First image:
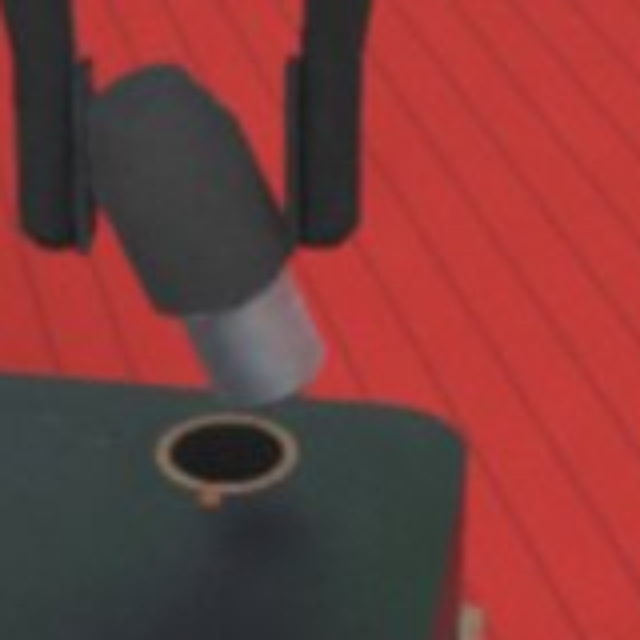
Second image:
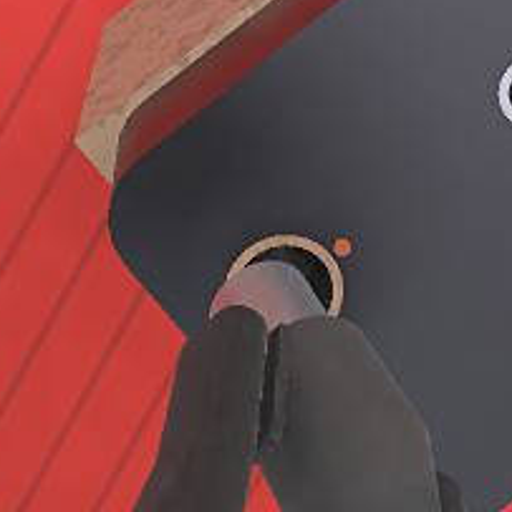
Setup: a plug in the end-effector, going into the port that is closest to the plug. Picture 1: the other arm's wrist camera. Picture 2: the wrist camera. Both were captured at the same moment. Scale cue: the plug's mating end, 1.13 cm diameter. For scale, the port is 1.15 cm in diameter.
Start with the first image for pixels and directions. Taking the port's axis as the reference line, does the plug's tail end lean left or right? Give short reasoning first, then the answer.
Tip at (276, 384)
30 mm back along its center line: (152, 129)
If it were straight, that would be at (275, 103)
The difference has a component of 123.0 px left
At about 11.06 px/mm, that's 123.0 / 11.06 = 11.1 mm
Its tail end leans asin(11.1 / 30) = 22° that way, so its tip points right
So: left
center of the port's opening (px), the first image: (226, 452)
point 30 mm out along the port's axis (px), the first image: (221, 181)
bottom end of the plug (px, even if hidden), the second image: (253, 296)
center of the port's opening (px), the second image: (283, 293)
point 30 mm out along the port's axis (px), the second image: (313, 424)
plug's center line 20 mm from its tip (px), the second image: (326, 420)
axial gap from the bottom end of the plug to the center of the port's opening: 7.5 mm
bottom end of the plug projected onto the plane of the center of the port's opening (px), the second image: (249, 270)
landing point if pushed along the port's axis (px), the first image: (277, 449)
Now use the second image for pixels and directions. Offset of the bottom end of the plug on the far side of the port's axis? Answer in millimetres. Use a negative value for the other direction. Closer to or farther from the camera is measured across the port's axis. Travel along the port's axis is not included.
-3.6
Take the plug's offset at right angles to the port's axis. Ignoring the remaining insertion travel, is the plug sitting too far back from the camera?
No.
